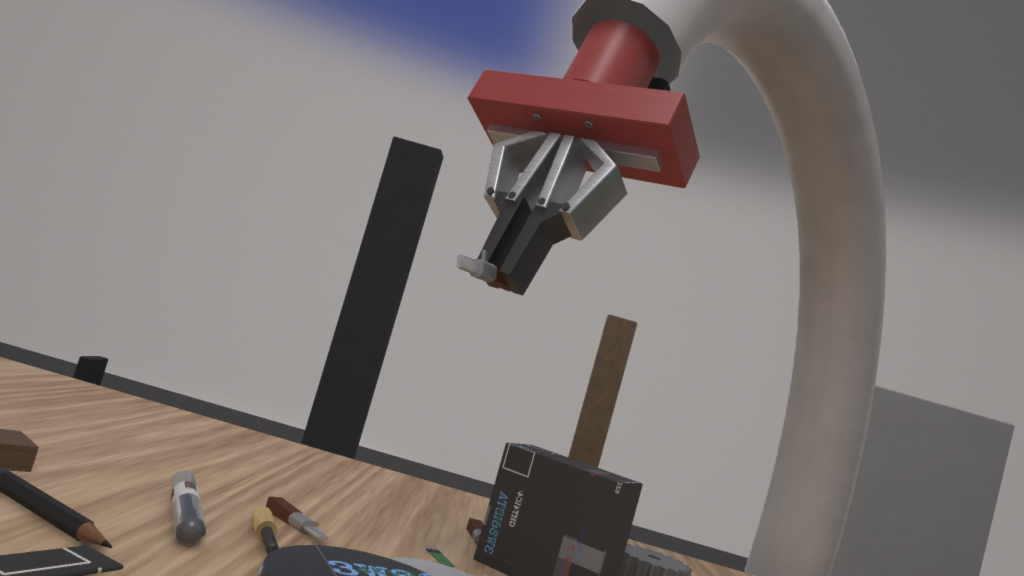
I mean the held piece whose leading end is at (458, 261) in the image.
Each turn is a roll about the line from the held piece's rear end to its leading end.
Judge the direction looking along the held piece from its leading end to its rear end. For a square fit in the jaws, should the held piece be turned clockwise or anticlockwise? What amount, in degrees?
13° clockwise

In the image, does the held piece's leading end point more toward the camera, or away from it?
Toward
